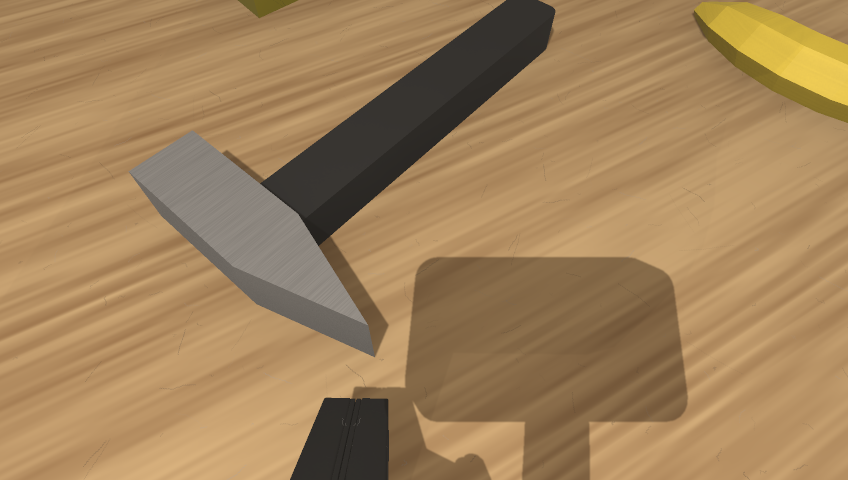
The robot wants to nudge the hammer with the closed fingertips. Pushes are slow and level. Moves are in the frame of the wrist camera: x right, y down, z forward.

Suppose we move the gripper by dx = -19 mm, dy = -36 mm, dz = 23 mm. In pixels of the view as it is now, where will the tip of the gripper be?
(308, 284)

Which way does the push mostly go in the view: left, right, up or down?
up

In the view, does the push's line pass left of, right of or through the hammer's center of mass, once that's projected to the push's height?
Right of it

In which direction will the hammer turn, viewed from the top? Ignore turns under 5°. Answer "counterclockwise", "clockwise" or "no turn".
counterclockwise
